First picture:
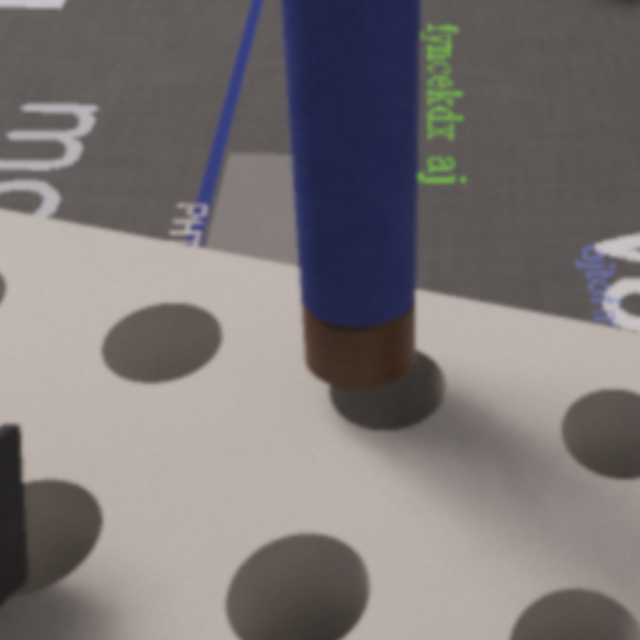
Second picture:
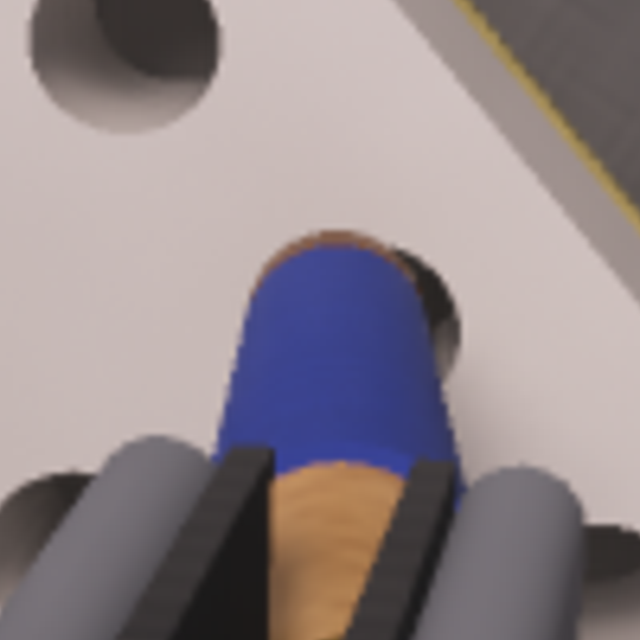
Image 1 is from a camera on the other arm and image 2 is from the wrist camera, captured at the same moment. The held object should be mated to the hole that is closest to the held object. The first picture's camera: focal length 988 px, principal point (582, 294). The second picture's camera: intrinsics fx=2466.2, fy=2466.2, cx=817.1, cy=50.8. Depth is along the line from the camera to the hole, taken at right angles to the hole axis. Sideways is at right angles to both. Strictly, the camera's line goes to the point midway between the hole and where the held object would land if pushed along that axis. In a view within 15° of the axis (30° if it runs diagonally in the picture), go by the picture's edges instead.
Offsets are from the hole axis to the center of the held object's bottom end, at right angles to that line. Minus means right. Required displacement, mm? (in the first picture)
-3.7 mm
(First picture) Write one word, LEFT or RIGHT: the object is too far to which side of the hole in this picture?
LEFT
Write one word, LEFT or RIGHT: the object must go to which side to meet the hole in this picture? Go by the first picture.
RIGHT
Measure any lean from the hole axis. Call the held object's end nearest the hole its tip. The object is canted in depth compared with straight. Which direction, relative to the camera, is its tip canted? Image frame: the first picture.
Toward the camera
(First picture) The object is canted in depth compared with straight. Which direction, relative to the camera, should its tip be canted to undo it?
Away from the camera
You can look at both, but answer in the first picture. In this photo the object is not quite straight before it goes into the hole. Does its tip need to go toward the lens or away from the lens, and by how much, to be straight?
Away from the lens, 8°
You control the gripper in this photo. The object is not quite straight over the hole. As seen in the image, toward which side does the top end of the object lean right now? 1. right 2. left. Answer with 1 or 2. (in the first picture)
1
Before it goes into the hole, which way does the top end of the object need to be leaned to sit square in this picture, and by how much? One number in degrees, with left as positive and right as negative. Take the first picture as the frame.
2°
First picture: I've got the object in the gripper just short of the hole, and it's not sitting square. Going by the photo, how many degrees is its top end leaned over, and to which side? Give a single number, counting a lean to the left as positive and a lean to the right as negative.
-2°
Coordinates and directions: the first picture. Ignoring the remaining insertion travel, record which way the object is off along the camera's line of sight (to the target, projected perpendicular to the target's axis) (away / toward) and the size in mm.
Away, 1.3 mm
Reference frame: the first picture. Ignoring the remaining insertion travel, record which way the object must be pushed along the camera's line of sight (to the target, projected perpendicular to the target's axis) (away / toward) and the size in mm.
Toward, 1.3 mm
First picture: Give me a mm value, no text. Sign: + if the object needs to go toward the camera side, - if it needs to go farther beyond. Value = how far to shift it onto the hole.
1.3
